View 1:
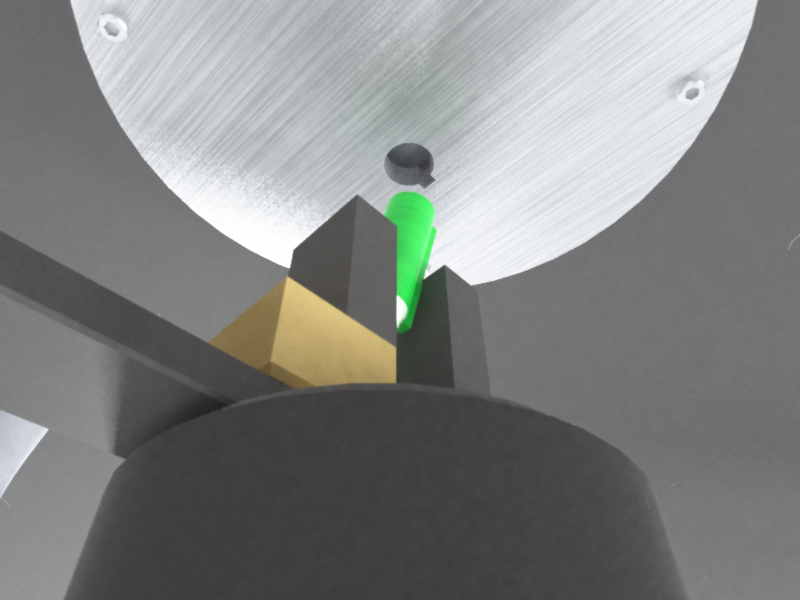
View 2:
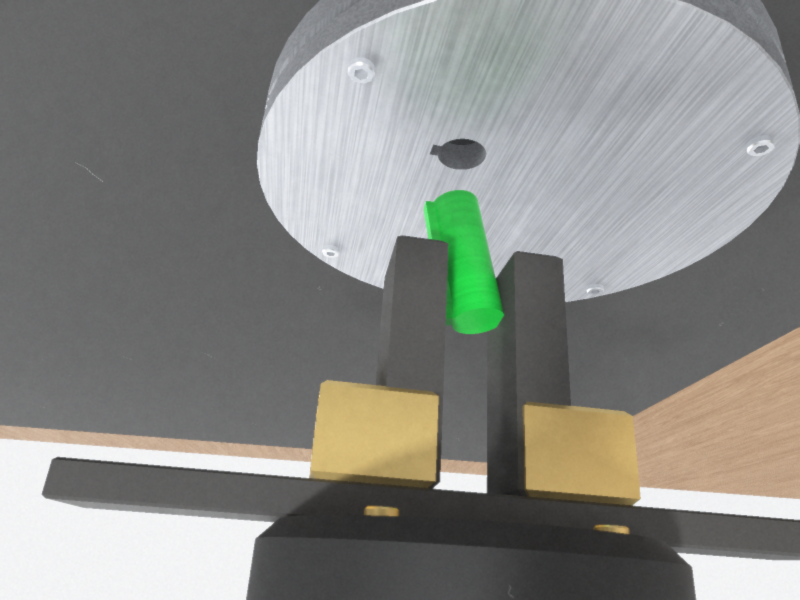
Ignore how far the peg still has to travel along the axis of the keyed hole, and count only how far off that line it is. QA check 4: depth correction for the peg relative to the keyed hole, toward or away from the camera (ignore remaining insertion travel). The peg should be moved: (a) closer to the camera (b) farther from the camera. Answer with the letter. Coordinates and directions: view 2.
b
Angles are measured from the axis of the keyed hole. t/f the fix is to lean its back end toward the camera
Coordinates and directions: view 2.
false
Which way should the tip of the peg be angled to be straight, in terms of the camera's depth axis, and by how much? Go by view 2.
Toward the camera, 6°
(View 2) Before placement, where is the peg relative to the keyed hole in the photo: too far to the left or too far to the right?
It's too far to the left.
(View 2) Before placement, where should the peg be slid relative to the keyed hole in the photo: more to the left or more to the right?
It should be slid more to the right.
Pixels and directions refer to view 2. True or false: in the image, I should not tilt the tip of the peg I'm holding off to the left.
True
